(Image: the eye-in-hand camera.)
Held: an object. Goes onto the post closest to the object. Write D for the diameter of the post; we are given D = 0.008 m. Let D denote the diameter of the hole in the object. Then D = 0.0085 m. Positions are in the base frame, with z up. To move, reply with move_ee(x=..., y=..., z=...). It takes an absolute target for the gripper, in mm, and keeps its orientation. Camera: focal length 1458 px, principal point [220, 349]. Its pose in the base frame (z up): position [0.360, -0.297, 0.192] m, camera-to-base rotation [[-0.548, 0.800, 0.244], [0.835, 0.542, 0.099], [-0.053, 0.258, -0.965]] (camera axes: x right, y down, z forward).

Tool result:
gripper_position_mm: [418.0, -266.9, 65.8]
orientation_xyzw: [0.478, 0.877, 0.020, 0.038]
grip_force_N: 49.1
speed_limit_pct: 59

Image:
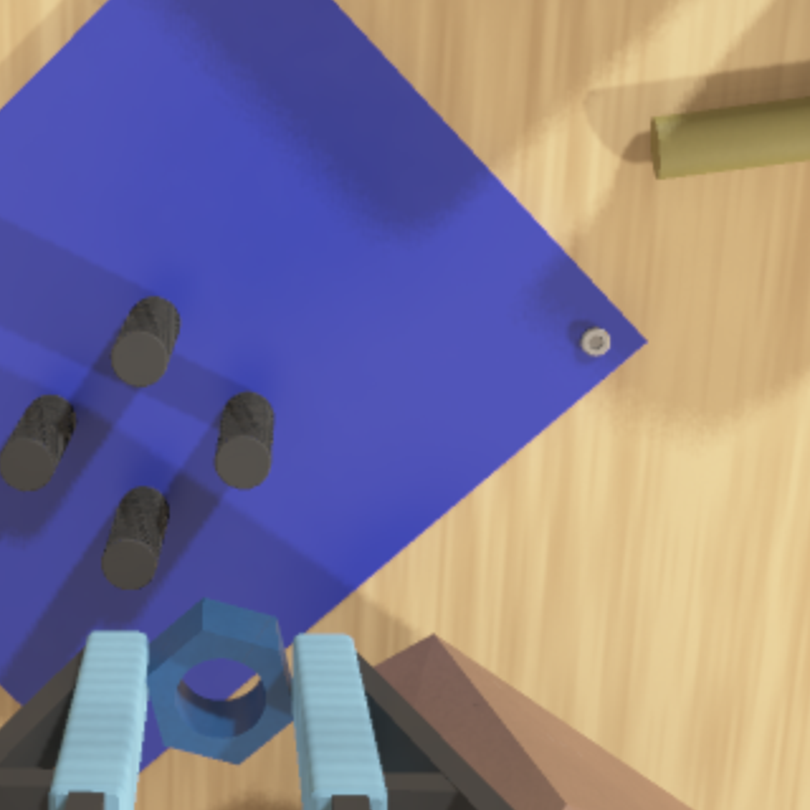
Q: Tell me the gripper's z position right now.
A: 65.8

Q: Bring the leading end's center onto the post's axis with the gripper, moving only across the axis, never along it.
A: move_ee(x=417.4, y=-267.3, z=65.8)

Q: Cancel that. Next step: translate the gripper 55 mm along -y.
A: move_ee(x=418.0, y=-321.9, z=65.8)

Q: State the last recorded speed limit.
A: 59%
